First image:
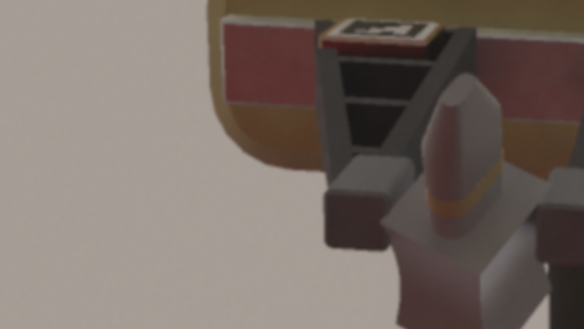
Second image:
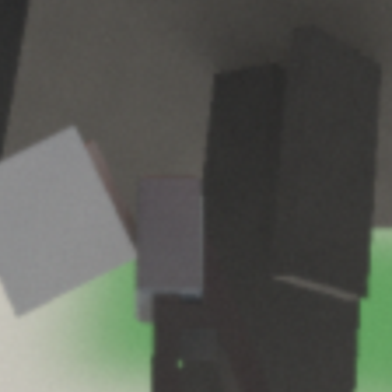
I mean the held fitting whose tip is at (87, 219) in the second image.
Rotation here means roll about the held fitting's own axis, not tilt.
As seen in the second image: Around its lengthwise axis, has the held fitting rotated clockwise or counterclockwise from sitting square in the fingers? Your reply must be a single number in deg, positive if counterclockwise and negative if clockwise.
26.4

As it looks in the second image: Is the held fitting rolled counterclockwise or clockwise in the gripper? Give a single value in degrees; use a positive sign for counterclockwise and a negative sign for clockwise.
26.4

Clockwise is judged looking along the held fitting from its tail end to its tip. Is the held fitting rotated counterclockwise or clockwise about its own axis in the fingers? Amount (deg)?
Counterclockwise, 26.4 degrees

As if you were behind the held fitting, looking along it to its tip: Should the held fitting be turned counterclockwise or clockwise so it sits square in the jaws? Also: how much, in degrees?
Clockwise, 26.4 degrees

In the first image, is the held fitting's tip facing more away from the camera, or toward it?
Toward
